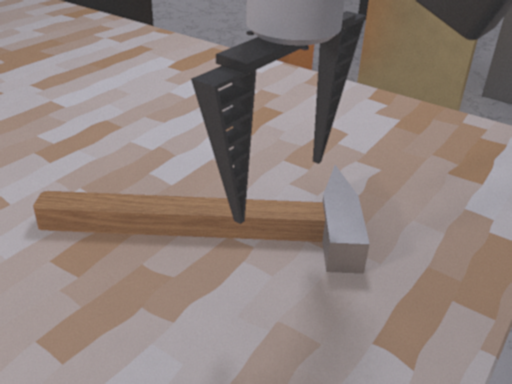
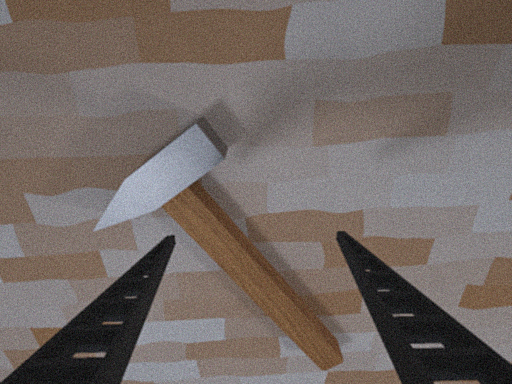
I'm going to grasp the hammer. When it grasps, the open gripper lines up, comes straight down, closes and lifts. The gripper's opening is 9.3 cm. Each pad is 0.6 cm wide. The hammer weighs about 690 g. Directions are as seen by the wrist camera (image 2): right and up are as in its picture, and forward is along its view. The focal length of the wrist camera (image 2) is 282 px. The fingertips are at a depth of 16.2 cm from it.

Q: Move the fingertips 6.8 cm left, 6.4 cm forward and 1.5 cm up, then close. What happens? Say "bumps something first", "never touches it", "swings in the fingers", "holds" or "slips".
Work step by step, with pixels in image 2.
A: Open fingertips: (113, 207) and (228, 204)
Their height above the table: 0.8 cm
Way in: a finger hits the hammer at (97, 223).
Answer: bumps something first

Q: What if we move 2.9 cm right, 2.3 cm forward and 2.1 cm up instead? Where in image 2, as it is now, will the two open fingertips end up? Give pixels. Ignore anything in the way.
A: (228, 201) and (369, 197)

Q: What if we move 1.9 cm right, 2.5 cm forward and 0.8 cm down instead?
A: (214, 244) and (353, 241)
